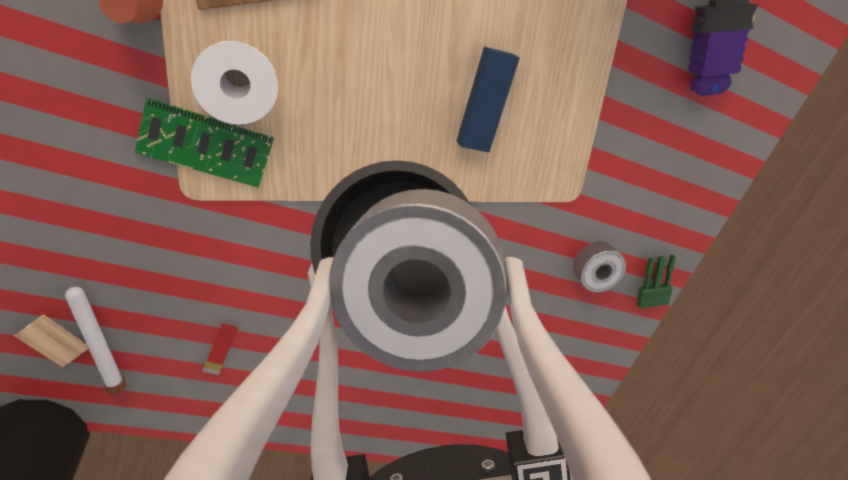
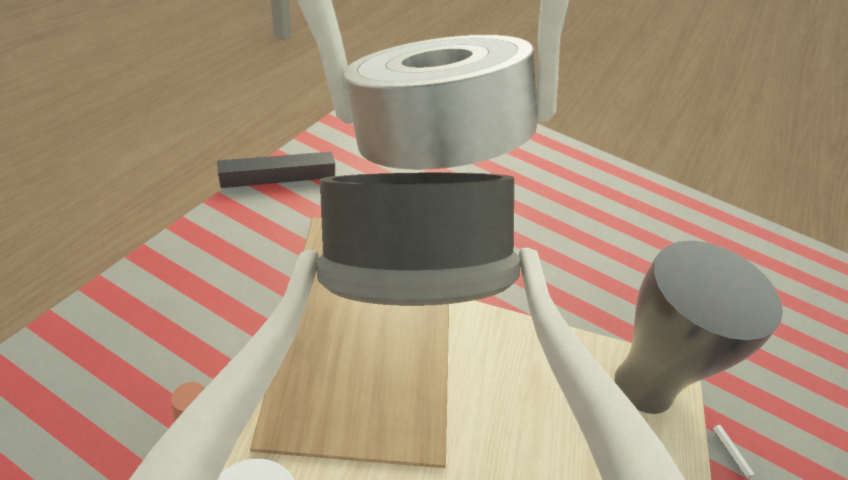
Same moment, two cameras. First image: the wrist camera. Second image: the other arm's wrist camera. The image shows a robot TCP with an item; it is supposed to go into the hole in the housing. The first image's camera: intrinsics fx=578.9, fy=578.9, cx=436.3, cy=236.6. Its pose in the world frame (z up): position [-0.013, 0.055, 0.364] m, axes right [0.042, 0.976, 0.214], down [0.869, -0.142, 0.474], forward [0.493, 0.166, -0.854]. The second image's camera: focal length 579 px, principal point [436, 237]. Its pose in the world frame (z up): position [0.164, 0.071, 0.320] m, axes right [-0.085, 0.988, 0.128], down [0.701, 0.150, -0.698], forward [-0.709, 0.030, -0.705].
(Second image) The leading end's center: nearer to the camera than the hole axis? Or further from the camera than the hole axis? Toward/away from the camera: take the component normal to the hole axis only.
Nearer

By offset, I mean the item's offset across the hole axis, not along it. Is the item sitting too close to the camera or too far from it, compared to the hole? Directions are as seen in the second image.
Too close

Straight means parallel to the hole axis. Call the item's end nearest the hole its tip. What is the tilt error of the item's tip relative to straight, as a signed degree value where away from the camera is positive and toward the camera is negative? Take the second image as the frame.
+20°

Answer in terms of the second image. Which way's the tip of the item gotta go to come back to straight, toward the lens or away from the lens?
Toward

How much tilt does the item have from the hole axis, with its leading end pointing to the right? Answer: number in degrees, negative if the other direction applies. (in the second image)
7
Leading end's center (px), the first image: [423, 267]
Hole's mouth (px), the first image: [395, 244]
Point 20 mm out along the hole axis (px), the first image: [388, 237]
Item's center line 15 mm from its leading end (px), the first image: [417, 290]
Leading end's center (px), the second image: [446, 132]
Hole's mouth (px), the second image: [417, 177]
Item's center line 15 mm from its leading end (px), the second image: [437, 61]
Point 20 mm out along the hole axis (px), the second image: [416, 87]
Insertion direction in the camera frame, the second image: [0.01, 0.99, 0.17]
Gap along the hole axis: 9.9 mm
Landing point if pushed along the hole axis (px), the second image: [446, 179]
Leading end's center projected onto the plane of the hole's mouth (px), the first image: [425, 269]

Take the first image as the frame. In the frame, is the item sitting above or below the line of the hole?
Below
